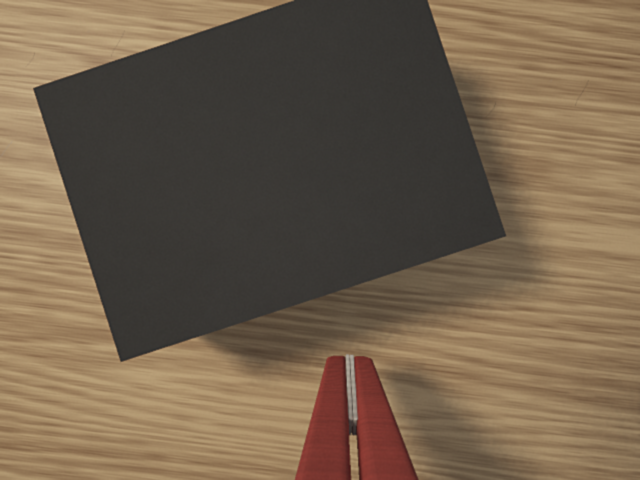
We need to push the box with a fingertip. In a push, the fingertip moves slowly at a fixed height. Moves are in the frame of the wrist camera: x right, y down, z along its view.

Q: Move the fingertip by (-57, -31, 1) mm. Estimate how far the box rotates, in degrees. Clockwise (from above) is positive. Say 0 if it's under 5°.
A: 17

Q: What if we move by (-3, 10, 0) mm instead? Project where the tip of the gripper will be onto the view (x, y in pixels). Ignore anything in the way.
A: (341, 389)
